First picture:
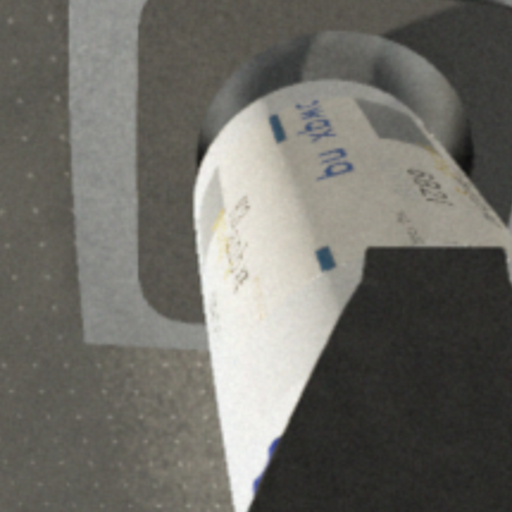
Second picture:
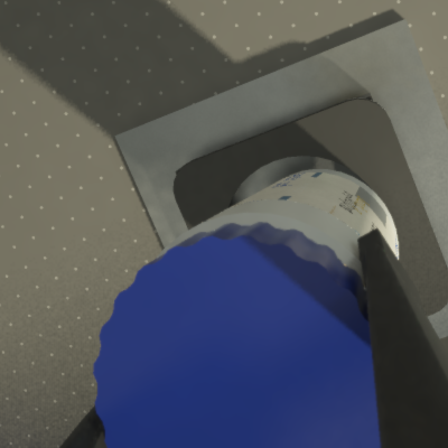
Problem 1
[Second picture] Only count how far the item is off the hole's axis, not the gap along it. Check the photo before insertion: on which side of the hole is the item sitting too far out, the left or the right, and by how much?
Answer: The right, 7 mm
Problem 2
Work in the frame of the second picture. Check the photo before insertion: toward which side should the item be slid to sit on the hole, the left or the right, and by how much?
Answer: The left, 7 mm
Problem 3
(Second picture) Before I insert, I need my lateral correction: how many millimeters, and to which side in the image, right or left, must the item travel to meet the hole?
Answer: 7 mm, left
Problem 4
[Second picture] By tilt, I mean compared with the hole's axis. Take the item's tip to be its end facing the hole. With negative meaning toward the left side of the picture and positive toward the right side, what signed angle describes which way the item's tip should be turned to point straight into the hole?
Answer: -6°
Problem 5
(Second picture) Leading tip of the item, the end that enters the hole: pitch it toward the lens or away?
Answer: Toward the lens
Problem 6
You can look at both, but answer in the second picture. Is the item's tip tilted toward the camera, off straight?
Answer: No.
